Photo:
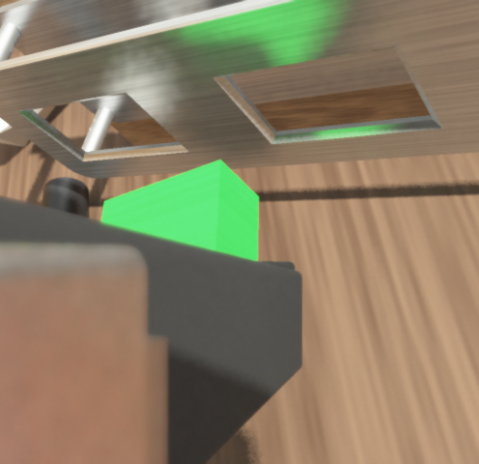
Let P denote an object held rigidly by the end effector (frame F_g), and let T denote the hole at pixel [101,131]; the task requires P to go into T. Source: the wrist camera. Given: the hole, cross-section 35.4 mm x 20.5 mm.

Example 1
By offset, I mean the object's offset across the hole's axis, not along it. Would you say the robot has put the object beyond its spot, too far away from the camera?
No
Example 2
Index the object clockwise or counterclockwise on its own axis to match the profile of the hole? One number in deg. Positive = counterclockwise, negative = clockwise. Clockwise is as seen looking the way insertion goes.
0
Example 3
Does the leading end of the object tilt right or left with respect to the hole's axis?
Left
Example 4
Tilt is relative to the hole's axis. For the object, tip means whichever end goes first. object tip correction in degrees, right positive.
11
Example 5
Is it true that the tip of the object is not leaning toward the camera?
Yes
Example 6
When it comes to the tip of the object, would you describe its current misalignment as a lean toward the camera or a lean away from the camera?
Away
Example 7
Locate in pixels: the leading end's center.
(181, 196)
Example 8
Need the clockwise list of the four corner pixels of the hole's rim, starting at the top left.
(25, 114), (125, 97), (180, 148), (82, 158)
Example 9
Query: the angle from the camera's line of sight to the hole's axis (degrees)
64 degrees
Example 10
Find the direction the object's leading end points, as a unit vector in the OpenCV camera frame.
[0.02, -0.86, 0.52]
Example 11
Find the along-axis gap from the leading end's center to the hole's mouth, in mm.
18.9 mm
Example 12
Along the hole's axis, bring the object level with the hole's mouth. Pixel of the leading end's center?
(207, 121)
